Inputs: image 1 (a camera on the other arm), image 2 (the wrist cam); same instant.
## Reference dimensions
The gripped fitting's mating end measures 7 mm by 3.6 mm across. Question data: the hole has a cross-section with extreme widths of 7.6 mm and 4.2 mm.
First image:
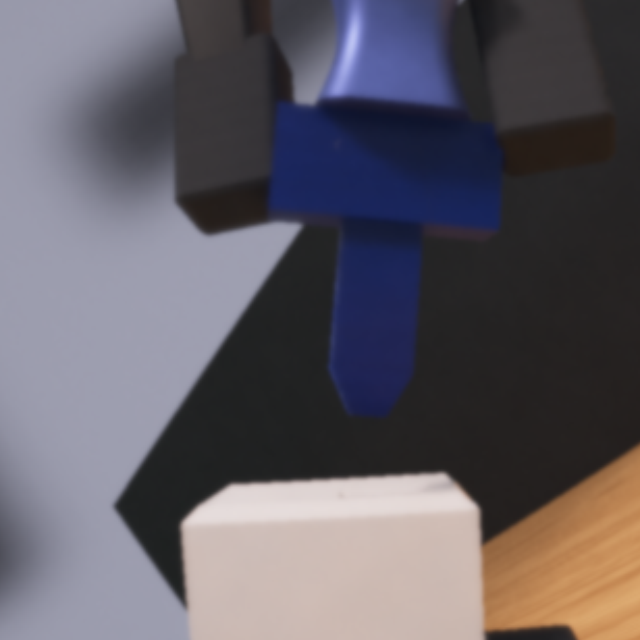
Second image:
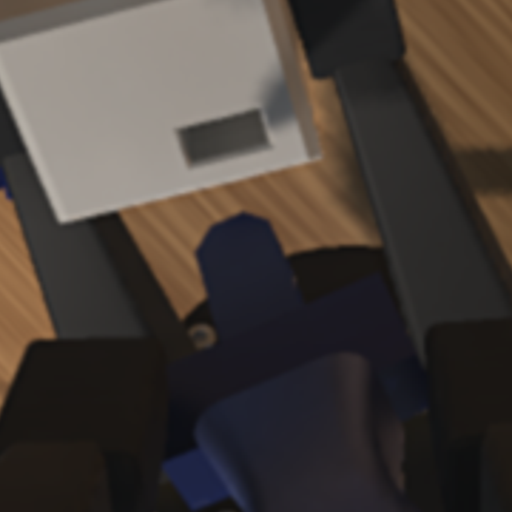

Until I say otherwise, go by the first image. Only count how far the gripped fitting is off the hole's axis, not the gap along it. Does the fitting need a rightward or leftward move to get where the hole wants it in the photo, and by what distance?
Rightward, 1 mm

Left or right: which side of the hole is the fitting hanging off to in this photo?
left

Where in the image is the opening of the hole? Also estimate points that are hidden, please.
(383, 492)

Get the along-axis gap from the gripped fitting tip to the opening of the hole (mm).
7 mm

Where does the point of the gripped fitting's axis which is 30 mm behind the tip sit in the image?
(390, 88)

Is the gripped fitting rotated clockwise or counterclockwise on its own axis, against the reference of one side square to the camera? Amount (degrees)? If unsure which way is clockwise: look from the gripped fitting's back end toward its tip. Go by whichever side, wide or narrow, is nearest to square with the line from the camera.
Counterclockwise, 6°

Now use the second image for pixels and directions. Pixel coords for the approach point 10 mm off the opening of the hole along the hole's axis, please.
(232, 206)

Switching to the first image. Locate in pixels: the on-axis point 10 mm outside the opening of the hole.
(377, 384)

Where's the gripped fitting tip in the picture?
(367, 415)

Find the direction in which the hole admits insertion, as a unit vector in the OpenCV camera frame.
[0.06, 1.00, -0.02]

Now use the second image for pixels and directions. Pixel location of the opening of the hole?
(224, 138)

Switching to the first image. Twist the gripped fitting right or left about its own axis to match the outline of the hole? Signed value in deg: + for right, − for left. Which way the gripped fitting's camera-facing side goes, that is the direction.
-7

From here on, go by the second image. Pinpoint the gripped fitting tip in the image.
(230, 224)

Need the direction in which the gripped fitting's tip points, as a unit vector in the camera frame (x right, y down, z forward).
[-0.21, -0.42, 0.88]

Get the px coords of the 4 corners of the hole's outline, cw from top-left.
(178, 130), (259, 110), (270, 145), (191, 165)

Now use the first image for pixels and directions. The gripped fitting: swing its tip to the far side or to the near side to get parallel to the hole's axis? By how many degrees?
Far side, 1°

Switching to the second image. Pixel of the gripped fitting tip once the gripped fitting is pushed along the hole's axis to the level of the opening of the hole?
(224, 174)

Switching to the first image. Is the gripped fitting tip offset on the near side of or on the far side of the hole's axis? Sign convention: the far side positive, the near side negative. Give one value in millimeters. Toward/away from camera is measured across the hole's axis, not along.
-4

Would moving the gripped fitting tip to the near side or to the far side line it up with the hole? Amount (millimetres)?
Far side, 4 mm

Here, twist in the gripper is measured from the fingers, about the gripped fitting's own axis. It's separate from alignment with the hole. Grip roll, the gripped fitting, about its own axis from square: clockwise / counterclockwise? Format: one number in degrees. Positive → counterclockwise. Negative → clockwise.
17

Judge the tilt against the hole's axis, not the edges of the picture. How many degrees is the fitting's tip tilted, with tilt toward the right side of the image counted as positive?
-8°

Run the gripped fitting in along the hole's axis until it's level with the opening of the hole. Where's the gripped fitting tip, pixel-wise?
(371, 497)
